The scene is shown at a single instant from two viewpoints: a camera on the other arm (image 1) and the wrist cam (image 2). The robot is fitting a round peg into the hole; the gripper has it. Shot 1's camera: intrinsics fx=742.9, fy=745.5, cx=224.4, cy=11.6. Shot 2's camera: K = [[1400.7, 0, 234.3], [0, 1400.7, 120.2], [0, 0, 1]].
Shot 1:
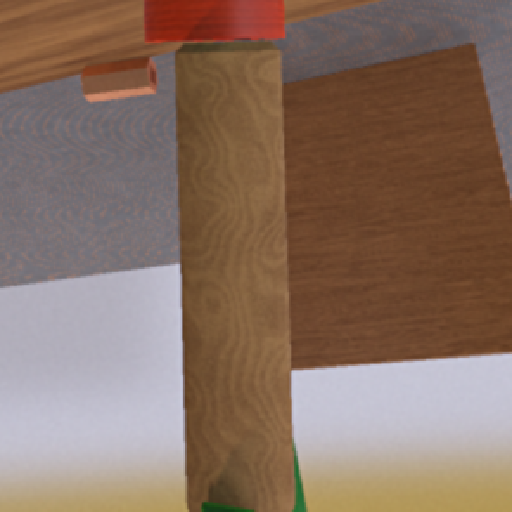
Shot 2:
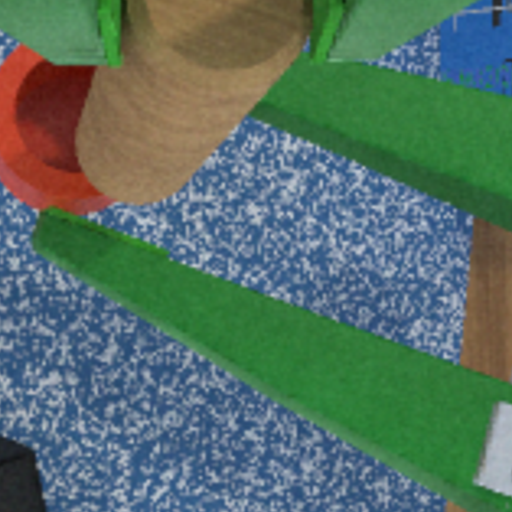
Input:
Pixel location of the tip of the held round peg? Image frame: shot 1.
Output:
[227, 42]

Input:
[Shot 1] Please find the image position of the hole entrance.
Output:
[214, 40]

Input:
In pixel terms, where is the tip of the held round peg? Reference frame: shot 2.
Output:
[137, 145]

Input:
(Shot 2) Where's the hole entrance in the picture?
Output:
[77, 111]

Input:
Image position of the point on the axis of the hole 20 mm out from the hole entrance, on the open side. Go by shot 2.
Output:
[85, 87]

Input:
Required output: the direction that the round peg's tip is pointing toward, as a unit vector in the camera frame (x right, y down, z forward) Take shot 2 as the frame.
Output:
[-0.17, 0.20, 0.96]

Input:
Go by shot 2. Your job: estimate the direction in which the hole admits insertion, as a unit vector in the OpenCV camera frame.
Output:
[-0.18, 0.20, 0.96]

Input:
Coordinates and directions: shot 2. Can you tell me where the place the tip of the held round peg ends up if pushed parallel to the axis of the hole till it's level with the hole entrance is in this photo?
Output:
[136, 145]

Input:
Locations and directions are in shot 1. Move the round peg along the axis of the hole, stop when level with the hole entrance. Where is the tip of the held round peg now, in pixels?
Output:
[227, 39]

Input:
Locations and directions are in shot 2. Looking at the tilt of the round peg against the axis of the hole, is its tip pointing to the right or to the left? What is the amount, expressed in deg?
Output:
0°

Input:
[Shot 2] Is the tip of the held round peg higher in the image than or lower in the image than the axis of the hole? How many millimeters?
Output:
Lower, 6.2 mm

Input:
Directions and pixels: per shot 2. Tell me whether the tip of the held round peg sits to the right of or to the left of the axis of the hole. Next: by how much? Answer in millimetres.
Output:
Right, 11.1 mm

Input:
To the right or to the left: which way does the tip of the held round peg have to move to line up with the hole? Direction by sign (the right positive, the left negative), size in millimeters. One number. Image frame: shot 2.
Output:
-11.1

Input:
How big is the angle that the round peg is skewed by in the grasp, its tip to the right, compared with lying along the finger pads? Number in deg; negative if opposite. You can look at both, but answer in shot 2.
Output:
-8
